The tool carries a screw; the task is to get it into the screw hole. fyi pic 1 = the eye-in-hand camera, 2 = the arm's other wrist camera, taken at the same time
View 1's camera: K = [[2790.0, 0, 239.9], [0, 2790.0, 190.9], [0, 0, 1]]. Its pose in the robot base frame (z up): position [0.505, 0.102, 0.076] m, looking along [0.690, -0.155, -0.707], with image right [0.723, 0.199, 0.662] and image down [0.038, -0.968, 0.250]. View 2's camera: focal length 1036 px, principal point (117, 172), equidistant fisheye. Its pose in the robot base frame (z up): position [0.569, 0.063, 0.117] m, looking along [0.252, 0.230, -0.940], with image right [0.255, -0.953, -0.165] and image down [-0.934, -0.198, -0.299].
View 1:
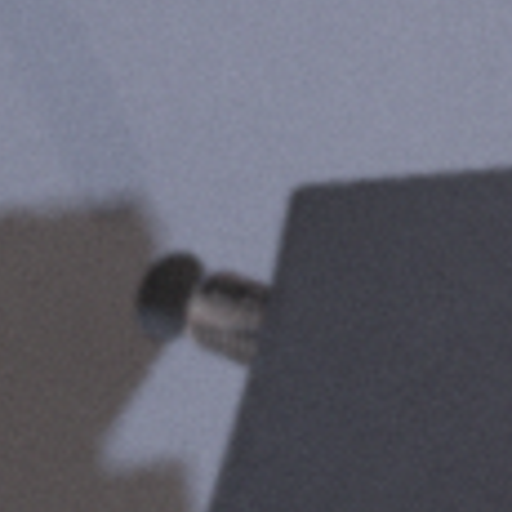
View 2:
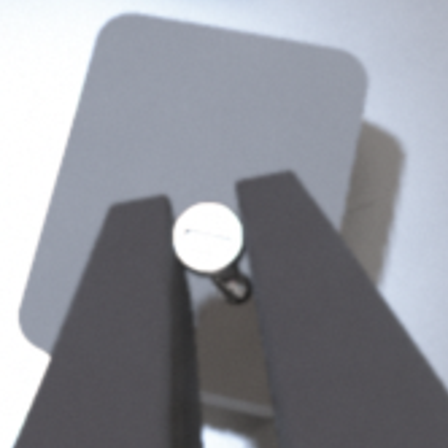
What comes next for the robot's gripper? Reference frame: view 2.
Move the screw 0.5 mm to the right. Then slide it straight in.
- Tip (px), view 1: (215, 309)
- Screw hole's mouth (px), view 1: (172, 297)
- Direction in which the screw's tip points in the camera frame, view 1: [-0.66, -0.22, 0.72]
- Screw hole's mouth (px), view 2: (236, 288)
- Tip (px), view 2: (230, 286)
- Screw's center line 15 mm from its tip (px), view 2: (219, 261)
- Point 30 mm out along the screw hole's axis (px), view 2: (220, 232)
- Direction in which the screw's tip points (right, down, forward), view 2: [0.19, 0.29, 0.94]
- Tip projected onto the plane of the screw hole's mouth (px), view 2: (232, 291)
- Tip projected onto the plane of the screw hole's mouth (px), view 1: (166, 288)
